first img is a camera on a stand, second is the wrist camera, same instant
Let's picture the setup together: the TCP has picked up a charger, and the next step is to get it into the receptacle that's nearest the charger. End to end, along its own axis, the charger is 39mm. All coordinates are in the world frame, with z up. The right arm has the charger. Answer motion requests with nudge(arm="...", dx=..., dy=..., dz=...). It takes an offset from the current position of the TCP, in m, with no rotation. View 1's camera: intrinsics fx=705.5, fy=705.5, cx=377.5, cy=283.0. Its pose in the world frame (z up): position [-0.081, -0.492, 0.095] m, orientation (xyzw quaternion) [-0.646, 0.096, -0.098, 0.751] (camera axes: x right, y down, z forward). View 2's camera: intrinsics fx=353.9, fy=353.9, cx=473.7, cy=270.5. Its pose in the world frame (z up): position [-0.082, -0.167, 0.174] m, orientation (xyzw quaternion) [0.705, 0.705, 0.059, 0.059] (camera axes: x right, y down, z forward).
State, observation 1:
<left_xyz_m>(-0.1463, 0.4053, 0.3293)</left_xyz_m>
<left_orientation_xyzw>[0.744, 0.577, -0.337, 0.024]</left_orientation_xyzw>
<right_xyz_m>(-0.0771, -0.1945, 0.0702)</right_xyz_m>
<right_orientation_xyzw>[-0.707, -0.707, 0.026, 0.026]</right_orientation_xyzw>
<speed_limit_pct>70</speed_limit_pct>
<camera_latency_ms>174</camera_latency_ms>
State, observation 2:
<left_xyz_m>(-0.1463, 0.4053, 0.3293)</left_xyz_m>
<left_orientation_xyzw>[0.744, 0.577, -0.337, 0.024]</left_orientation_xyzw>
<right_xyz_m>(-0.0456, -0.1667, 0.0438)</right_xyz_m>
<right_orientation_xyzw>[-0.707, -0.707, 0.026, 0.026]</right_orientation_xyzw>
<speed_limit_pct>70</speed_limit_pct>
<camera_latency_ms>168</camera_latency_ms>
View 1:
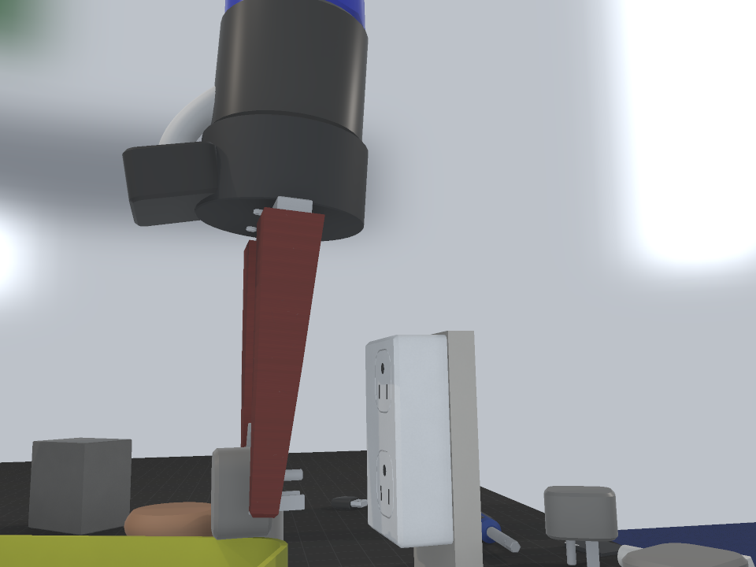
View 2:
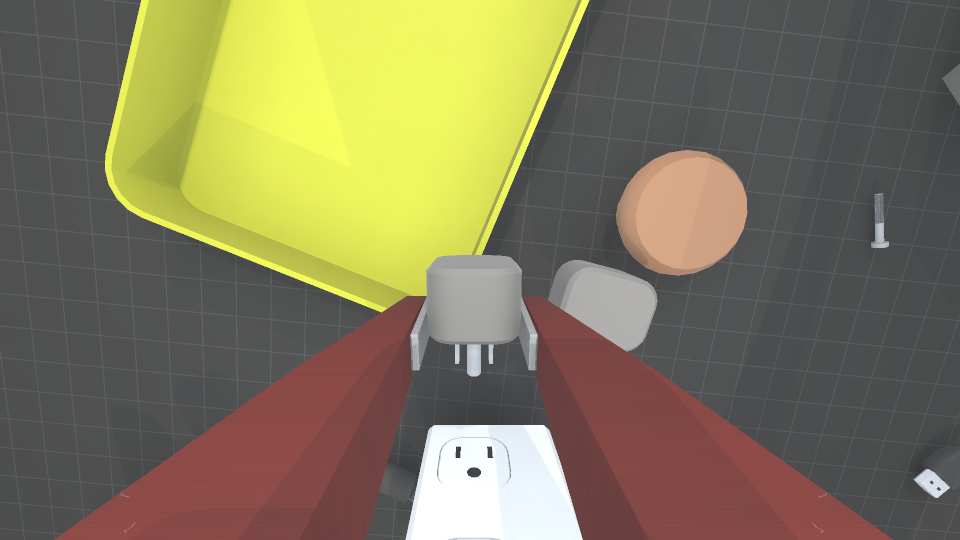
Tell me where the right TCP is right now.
(-0.0456, -0.1667, 0.0438)

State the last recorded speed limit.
70%
